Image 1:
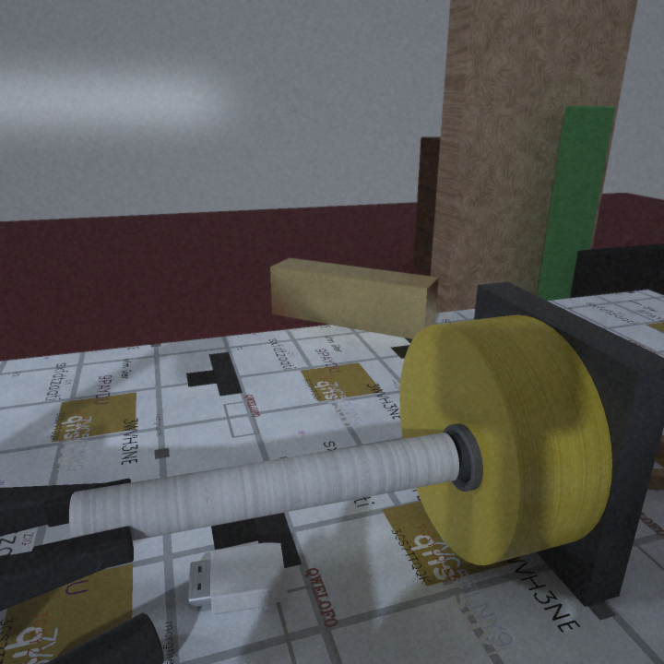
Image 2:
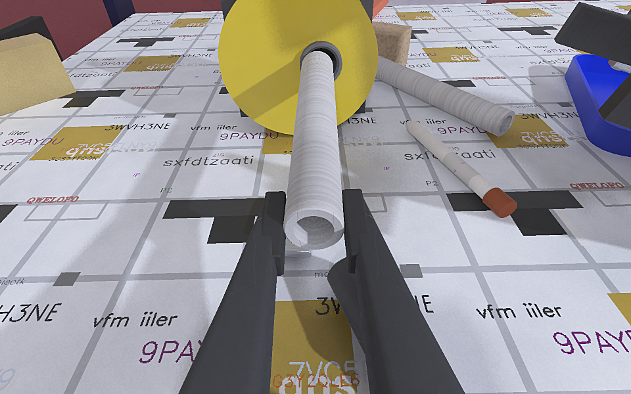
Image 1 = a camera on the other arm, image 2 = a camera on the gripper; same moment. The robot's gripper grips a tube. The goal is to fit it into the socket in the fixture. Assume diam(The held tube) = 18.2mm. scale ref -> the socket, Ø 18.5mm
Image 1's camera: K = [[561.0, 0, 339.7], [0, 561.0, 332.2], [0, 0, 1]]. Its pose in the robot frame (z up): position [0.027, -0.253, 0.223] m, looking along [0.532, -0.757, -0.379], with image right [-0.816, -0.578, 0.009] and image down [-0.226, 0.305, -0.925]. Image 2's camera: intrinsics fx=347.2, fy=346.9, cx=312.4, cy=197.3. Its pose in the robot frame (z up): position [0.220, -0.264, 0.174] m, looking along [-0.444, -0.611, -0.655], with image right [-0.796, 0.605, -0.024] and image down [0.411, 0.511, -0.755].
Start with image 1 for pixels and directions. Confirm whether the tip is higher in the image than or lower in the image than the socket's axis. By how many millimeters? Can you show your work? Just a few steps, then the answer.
Tip at [447, 456], socket at [456, 458]
Gap along the axis ≈ 2.3 mm
Pushed straight in, it lands at [453, 455]
Its miss has a component of 3.4 px up in the image
Scale that way ≈ 2.72 px/mm
Offset = 3.4 / 2.72 = 1.2 mm
Answer: higher, 1.2 mm

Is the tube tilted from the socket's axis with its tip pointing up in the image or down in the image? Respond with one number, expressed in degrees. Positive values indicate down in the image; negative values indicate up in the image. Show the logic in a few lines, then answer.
Tip at [447, 456]
50 mm back along its center line: [320, 478]
If it were straight, that would be at [321, 481]
The difference has a component of 3.2 px up in the image
At about 2.9 px/mm, that's 3.2 / 2.9 = 1.1 mm
Its tail end leans asin(1.1 / 50) = 1° that way, so its tip points down in the image
Answer: 1

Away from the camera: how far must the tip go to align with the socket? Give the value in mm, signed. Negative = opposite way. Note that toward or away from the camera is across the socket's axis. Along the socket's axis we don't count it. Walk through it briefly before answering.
Image 1: tip at [447, 456], socket at [456, 458]
Image 2: tip at [317, 67], socket at [321, 65]
Let g be the gap along the axis, d the offset away from image 1's camera, and s the offset downward in image 1
s ≈ -1.2 mm
In image 1 it looks 2.9 mm out along the axis: 0.89 g + 0.45 d = 2.9
In image 2 it looks -2.3 mm across the axis (right is positive): -0.83 d + 0.55 s = -2.3
Solving: g = 2.3 mm, d = 2.0 mm
Answer: -2.0
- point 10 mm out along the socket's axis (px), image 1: [432, 463]
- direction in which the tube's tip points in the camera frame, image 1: [0.96, -0.10, 0.27]
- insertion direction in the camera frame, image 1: [0.95, -0.11, 0.30]
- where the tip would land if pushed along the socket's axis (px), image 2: [317, 65]

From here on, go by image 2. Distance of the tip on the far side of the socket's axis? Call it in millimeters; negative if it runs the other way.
0.1
